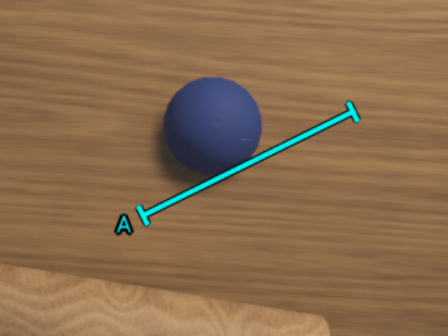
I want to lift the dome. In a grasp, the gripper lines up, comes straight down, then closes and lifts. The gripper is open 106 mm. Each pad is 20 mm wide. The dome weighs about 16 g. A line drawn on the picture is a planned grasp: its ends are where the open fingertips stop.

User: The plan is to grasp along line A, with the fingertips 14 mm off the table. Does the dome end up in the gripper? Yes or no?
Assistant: No
